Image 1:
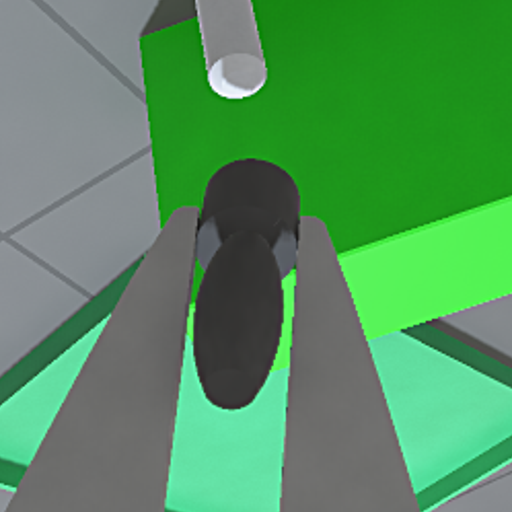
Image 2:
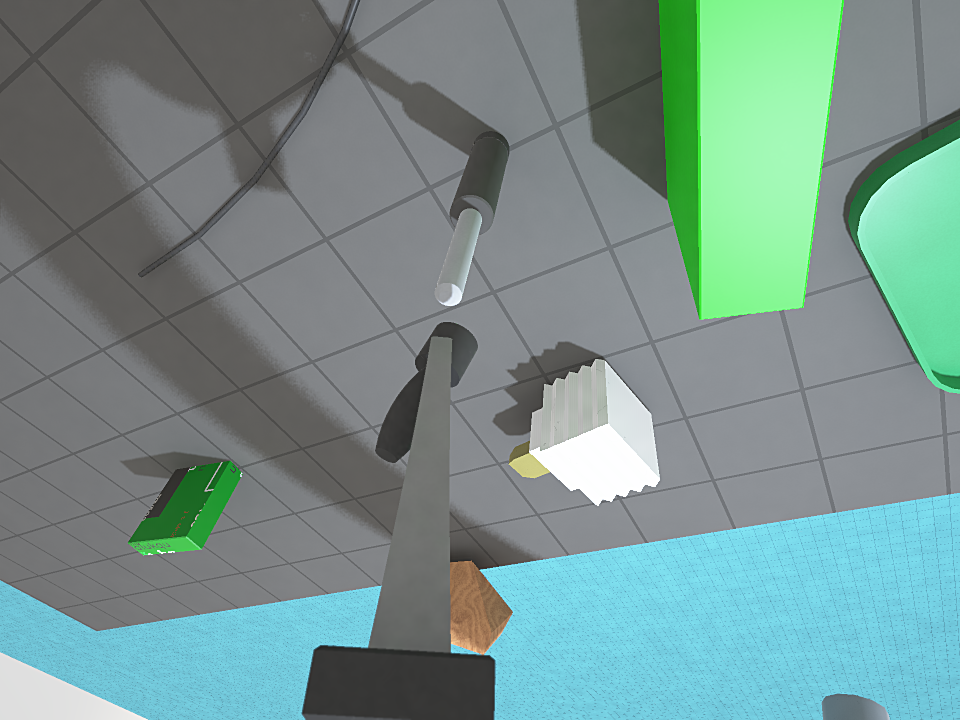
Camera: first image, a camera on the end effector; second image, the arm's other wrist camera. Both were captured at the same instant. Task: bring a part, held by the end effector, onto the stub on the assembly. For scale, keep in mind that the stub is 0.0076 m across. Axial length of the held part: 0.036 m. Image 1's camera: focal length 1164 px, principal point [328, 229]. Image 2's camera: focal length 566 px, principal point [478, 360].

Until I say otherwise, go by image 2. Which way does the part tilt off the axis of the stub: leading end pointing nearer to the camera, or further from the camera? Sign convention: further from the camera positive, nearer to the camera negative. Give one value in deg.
-14

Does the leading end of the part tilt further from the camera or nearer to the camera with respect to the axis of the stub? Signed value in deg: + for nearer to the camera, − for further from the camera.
14

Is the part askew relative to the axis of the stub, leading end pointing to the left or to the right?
right

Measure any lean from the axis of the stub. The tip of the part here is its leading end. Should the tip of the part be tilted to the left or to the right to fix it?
The tip should be tilted to the left.

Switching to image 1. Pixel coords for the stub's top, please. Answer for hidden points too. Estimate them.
[239, 83]

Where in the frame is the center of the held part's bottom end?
[252, 199]

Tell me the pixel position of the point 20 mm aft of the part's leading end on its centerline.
[241, 293]

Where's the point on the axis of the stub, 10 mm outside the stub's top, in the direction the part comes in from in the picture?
[249, 136]

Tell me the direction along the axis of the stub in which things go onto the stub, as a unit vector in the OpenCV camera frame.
[-0.18, -0.74, 0.65]

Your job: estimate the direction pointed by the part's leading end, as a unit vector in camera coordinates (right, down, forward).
[0.01, -0.54, 0.84]

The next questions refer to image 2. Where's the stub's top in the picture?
[447, 297]

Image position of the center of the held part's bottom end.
[456, 338]

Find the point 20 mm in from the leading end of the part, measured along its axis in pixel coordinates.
[420, 398]

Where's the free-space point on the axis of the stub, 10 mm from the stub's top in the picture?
[440, 319]

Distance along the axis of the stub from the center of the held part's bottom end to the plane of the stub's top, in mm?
15.8 mm

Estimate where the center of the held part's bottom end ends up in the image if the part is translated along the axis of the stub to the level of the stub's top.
[465, 302]

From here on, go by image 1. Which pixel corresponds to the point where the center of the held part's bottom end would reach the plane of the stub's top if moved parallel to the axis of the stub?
[236, 113]
